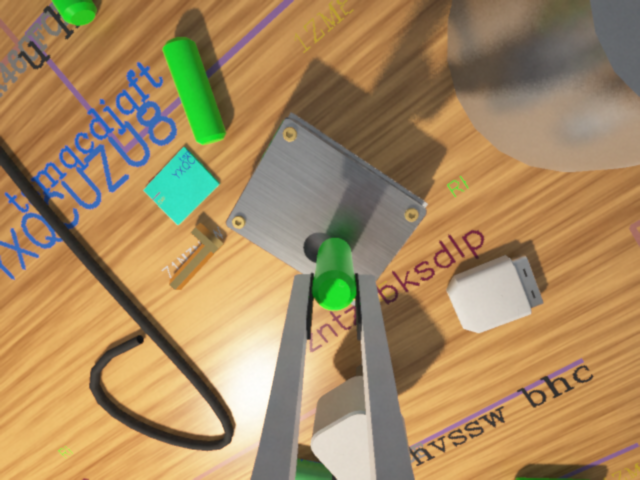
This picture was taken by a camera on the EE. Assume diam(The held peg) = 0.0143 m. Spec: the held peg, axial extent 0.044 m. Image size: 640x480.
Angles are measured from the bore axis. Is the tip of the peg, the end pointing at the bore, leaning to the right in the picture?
No
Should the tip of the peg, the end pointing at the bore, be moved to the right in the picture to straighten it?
Yes
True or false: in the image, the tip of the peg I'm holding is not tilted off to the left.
False
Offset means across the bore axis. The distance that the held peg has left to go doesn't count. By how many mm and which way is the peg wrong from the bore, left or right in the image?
7 mm right
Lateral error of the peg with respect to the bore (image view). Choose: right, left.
Right
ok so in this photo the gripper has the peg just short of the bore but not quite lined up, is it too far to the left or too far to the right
too far to the right
